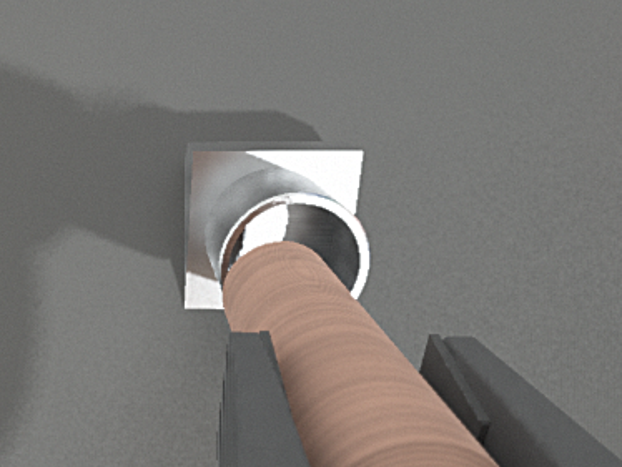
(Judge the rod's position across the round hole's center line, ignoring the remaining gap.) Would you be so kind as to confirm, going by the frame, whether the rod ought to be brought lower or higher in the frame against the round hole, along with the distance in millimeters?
Higher, 3 mm
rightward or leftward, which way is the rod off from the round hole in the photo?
leftward
